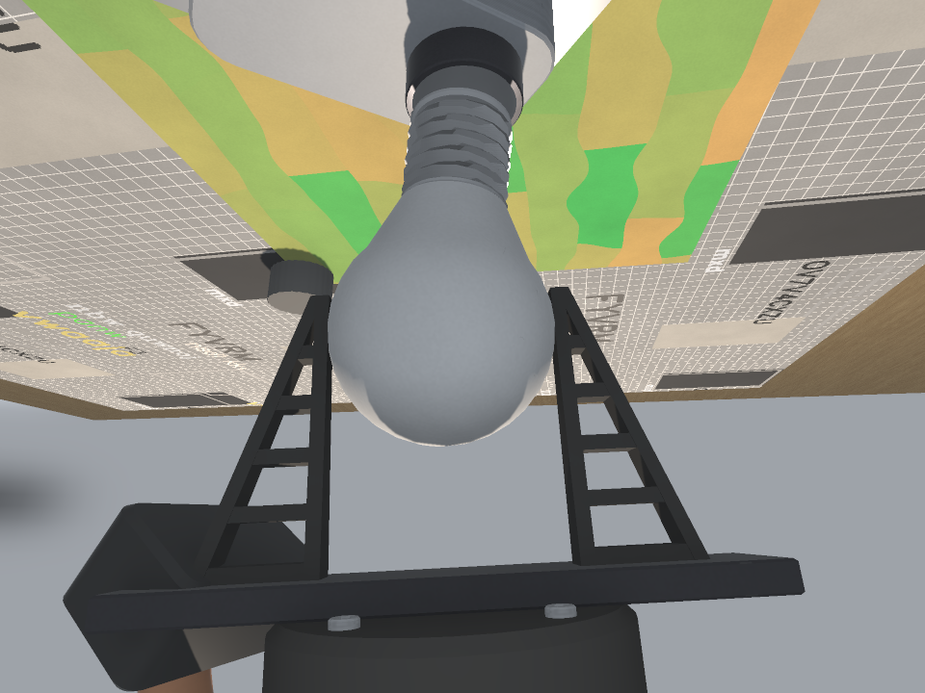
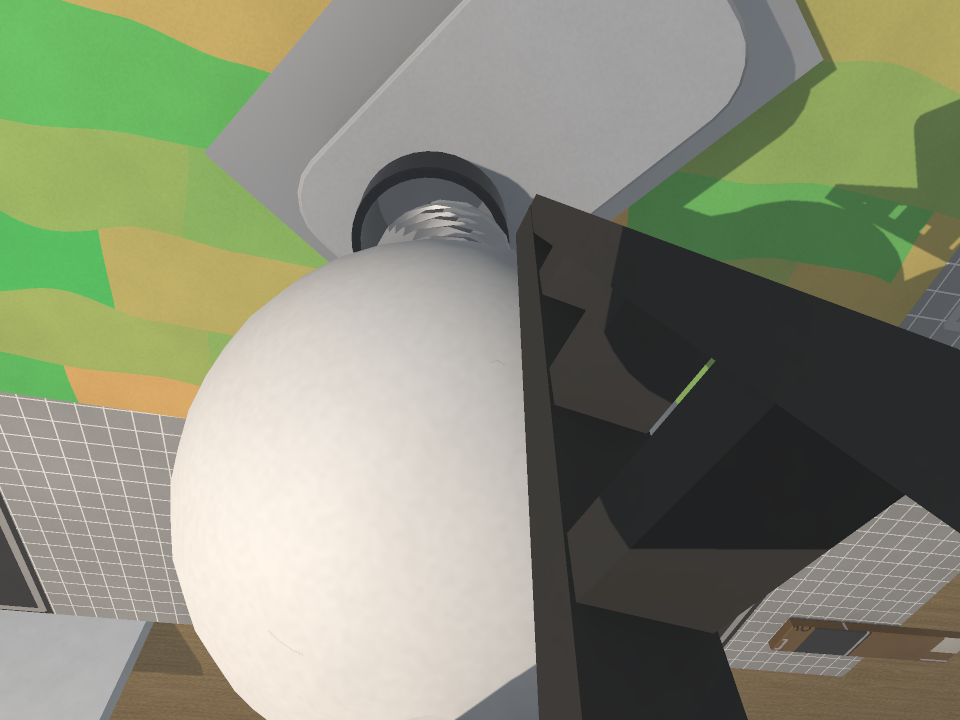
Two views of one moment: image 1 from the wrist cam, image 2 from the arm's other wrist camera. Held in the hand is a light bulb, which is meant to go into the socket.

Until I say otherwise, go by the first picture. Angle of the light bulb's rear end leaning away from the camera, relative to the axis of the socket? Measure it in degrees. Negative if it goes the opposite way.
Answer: 0.0

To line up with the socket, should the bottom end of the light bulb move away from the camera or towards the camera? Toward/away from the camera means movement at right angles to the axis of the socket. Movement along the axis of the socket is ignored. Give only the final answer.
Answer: Away

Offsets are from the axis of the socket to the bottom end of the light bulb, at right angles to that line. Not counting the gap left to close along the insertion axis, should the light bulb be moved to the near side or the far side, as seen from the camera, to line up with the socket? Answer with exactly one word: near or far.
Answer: far

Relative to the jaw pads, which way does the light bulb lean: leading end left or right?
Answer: Right

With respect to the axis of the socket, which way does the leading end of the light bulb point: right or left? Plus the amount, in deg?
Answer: Right, 4.1 degrees

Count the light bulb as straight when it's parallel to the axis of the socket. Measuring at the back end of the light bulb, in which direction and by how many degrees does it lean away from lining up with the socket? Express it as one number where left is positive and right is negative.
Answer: +4.1°
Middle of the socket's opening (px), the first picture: [464, 106]
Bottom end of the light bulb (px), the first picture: [461, 122]
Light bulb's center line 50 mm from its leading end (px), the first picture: [444, 307]
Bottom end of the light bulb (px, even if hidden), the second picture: [445, 267]
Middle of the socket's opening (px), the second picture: [430, 246]
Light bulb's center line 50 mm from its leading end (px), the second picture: [441, 444]
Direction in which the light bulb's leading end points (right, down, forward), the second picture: [-0.04, -0.53, 0.85]
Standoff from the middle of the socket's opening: 0.8 cm
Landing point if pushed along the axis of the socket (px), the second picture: [446, 249]
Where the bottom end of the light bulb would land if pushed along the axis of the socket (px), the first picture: [461, 97]

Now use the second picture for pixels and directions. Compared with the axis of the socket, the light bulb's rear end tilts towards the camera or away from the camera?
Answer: Towards

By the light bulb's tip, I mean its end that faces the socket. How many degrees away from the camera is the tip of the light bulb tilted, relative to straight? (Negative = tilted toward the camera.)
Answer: 4.0°
